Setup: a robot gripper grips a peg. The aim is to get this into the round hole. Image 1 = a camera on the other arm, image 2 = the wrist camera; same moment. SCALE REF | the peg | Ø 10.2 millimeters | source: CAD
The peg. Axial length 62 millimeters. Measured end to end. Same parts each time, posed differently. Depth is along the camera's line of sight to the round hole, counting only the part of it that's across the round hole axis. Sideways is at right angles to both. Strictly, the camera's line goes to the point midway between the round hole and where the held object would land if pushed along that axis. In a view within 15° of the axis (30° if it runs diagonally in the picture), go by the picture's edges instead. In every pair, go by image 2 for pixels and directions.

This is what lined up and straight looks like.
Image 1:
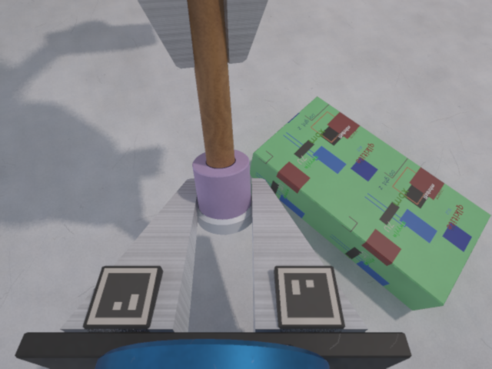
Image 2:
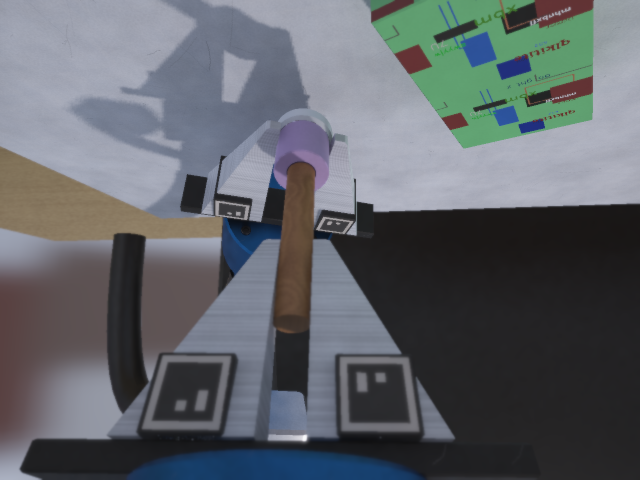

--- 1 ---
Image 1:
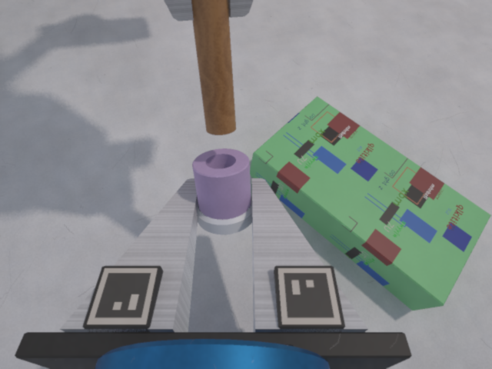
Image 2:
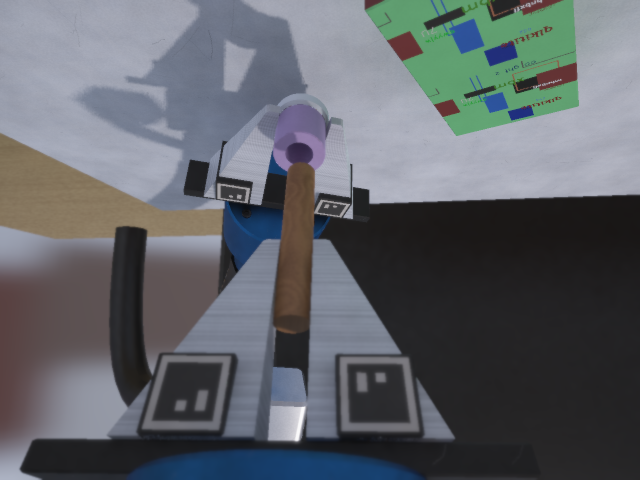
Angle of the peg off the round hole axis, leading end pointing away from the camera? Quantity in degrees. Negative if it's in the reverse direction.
0.0

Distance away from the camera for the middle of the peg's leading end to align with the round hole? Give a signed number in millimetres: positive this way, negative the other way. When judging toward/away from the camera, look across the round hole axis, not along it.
0.6
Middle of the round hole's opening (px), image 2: (299, 154)
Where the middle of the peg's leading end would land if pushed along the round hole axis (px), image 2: (302, 153)

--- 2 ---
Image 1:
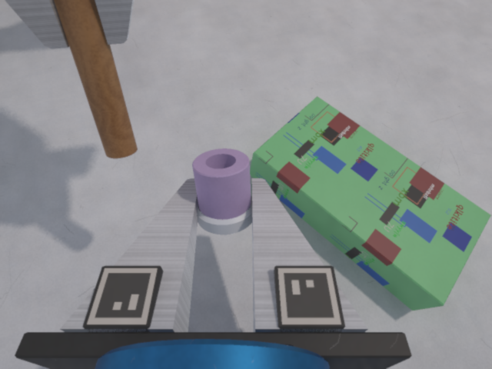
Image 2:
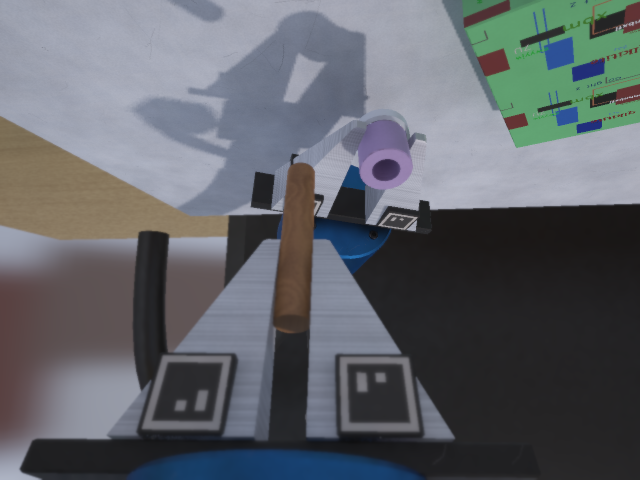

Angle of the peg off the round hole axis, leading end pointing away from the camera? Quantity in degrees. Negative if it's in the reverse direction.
0.0

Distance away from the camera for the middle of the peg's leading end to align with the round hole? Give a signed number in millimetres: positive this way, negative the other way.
6.7
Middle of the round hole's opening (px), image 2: (386, 170)
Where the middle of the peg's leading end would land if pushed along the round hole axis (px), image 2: (302, 161)

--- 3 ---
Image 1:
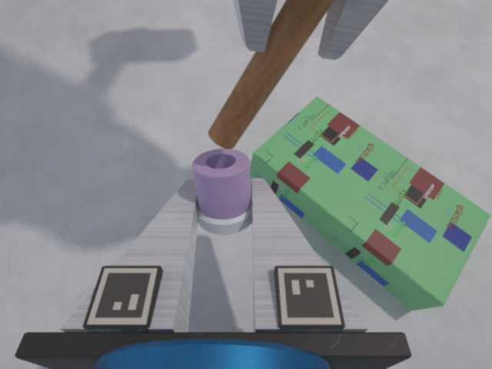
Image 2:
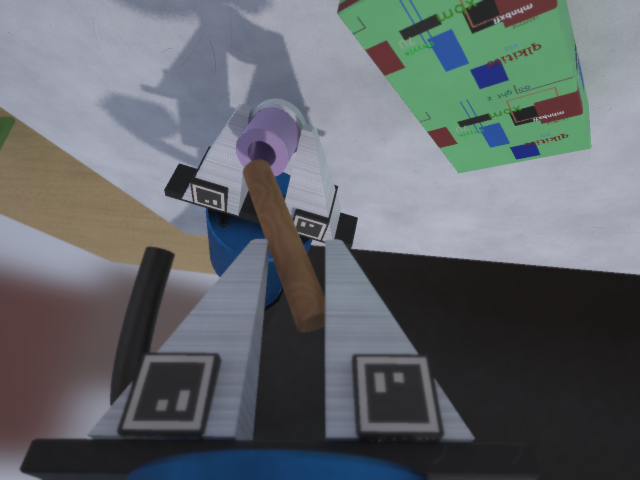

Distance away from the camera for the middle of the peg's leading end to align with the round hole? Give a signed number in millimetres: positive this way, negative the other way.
-0.7
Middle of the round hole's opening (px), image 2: (261, 154)
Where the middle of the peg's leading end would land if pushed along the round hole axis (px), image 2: (264, 158)

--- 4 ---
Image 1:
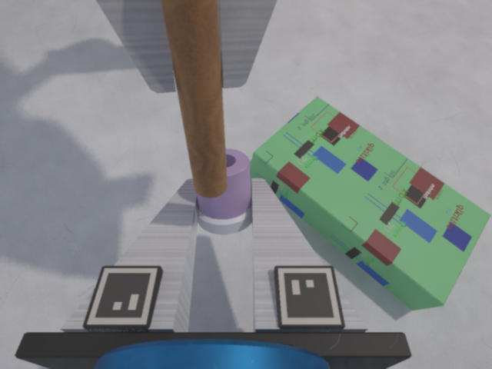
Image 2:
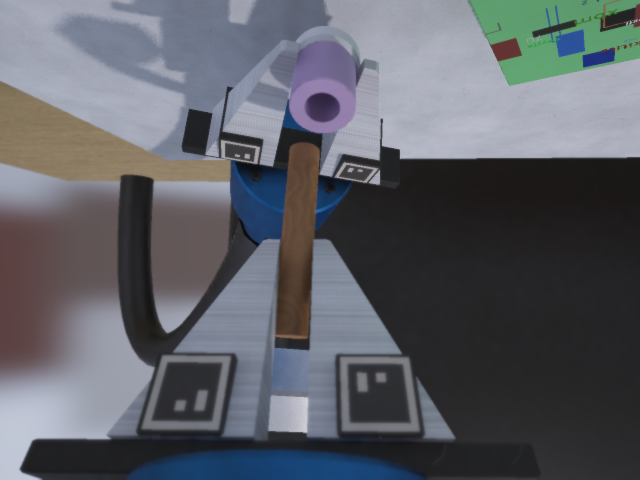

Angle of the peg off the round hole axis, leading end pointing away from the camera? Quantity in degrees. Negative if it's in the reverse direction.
-14.0

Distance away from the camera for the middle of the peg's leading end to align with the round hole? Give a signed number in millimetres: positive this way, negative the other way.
-17.1
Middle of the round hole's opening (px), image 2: (322, 108)
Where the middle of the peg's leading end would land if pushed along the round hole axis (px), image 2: (305, 147)

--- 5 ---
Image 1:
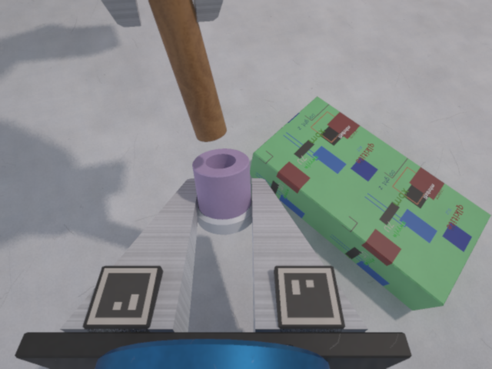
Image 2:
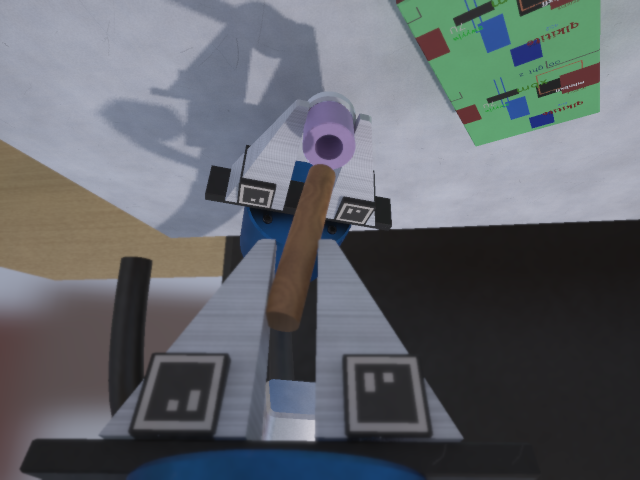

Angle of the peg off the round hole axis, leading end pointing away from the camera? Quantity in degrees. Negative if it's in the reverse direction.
-5.4

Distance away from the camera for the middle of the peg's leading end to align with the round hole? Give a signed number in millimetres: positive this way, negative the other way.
-4.0
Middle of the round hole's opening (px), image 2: (328, 147)
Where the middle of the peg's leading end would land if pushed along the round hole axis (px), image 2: (322, 156)
